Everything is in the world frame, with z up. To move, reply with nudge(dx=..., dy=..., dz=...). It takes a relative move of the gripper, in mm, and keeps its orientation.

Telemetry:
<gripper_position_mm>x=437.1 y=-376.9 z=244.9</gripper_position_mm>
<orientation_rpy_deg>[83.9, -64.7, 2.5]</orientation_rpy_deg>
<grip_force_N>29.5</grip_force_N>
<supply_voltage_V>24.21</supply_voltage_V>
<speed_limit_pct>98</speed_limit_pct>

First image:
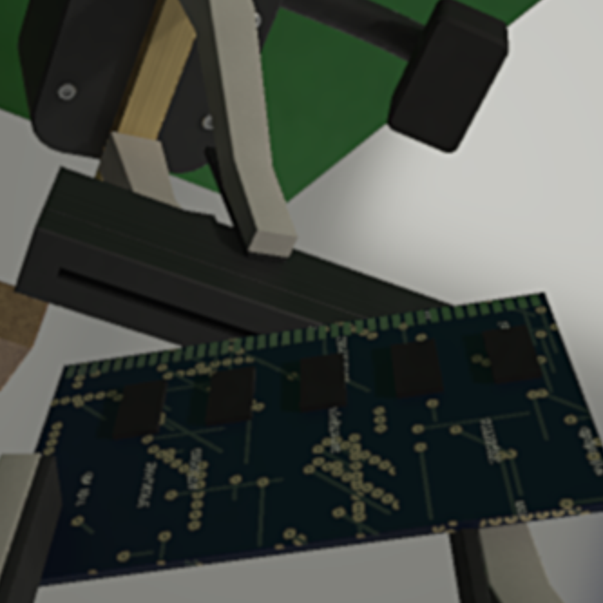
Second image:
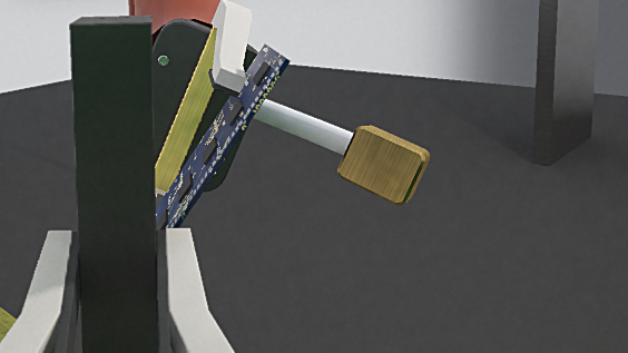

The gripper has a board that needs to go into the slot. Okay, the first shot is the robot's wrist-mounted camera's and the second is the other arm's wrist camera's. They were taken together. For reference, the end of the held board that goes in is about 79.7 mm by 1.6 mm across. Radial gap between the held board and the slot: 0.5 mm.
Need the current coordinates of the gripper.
x=437.1 y=-376.9 z=244.9
